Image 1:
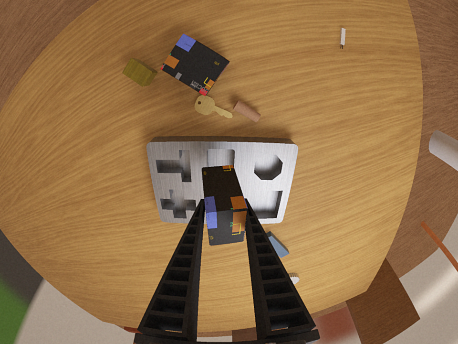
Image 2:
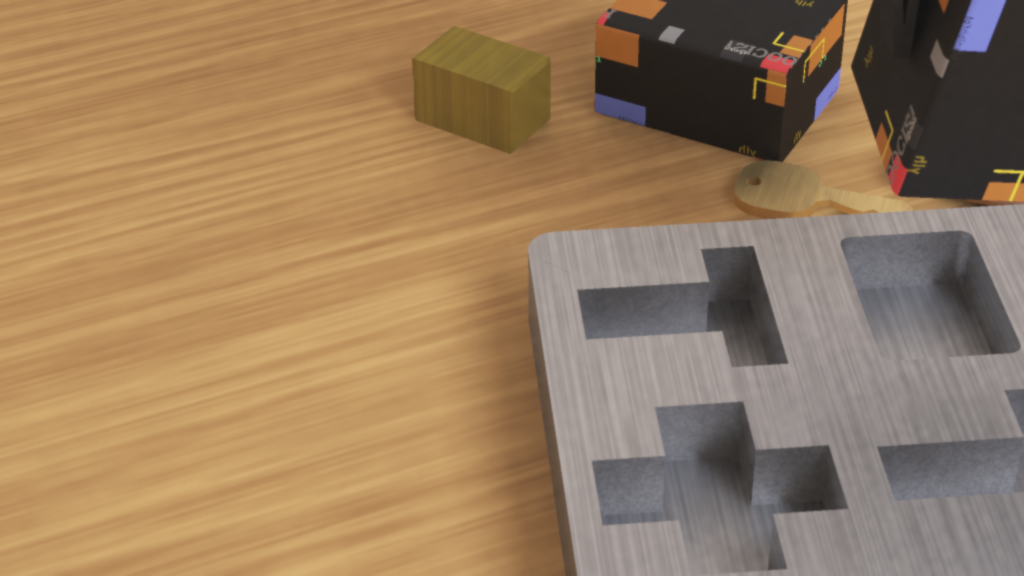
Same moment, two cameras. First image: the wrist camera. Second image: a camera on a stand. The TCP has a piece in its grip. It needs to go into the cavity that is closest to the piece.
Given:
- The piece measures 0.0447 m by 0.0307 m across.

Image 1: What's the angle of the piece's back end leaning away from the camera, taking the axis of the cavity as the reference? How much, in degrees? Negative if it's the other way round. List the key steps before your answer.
If it were straight, the piece would be seen about 32° from end-on
It's seen about 40° from end-on
Its back end leans 40 - 32 = 8° away from the camera, so its leading end points towards the camera
Answer: 8
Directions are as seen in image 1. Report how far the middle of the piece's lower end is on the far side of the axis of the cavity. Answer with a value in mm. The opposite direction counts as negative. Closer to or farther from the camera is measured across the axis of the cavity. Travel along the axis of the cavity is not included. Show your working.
Image 1: leading end at (218, 184), cavity at (220, 167)
Image 2: leading end at (936, 130), cavity at (927, 293)
Let g be the gap along the axis, d the offset away from image 1's camera, and s the offset to the right in image 1
s ≈ -2.5 mm
In image 1 it looks 17.3 mm out along the axis: 0.45 g + 0.89 d + 0.01 s = 17.3
In image 2 it looks 35.9 mm out along the axis: 0.79 g - 0.58 d + 0.19 s = 35.9
Solving: g = 44.0 mm, d = -2.8 mm
Answer: -2.8
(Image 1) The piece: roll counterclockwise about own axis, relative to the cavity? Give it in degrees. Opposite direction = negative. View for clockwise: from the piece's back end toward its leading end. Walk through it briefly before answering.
Across its leading end, its midline runs from (202, 185) to (233, 182)
Matched to the cavity, that would run from (202, 185) to (233, 183)
So it's rolled about 1° counterclockwise
Answer: 1
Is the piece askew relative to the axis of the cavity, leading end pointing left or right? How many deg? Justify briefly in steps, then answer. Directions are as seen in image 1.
Leading end at (218, 184)
50 mm back along its center line: (225, 223)
If it were straight, that would be at (217, 217)
The difference has a component of 9.0 px right
At about 1.25 px/mm, that's 9.0 / 1.25 = 7.2 mm
Its back end leans asin(7.2 / 50) = 8° that way, so its leading end points left
Answer: left, 8°
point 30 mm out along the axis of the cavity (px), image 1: (220, 179)
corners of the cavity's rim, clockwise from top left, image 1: (207, 149), (235, 149), (233, 183), (207, 183)
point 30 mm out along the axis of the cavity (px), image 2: (943, 187)
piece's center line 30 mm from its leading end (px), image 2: (978, 23)
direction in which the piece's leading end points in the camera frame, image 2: [-0.14, 0.70, 0.70]
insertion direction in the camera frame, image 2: [0.01, 0.79, 0.62]
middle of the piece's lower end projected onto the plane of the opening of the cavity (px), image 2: (914, 286)
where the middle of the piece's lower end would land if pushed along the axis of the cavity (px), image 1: (218, 165)
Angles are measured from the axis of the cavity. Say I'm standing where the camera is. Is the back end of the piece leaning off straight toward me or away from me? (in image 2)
Toward
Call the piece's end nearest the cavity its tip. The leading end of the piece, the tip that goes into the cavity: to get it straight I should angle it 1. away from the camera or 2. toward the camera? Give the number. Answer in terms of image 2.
2
